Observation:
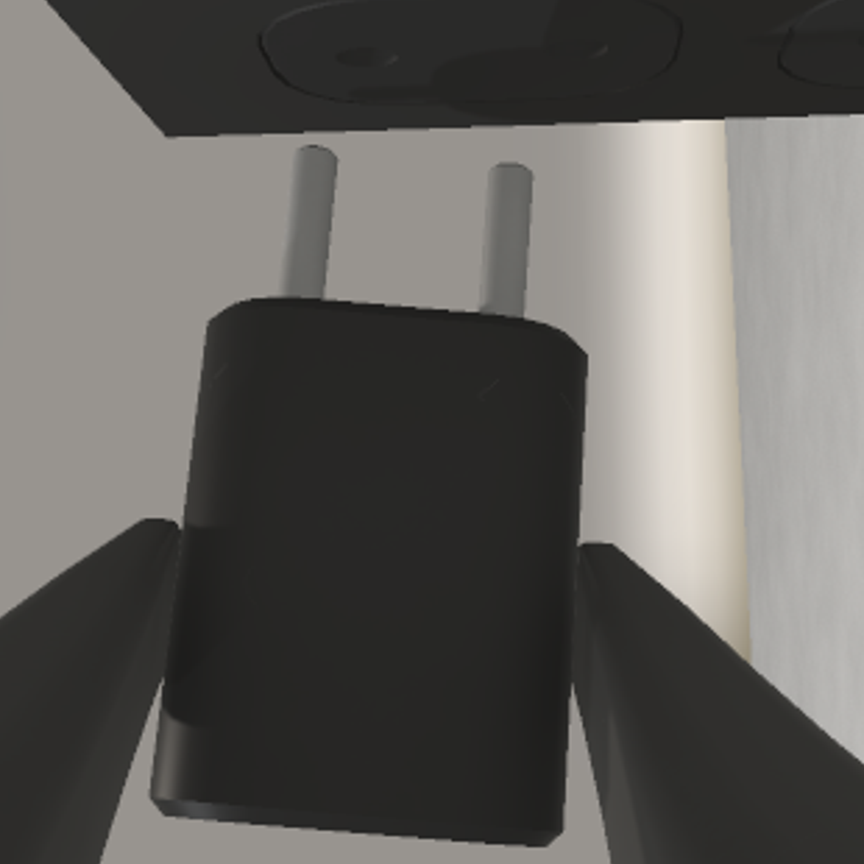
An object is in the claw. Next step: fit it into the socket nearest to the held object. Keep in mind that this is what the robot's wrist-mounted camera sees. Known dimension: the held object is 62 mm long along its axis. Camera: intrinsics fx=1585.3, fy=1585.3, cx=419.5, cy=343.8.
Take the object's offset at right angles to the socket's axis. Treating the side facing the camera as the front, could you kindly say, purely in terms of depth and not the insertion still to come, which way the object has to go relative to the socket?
Toward the front
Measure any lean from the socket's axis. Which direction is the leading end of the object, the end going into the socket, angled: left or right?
right
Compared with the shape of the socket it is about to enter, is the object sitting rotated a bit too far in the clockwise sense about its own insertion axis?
Yes
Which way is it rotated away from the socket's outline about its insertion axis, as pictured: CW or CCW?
CW
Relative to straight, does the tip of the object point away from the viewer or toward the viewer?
away
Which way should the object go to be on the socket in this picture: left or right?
right
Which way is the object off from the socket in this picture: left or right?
left
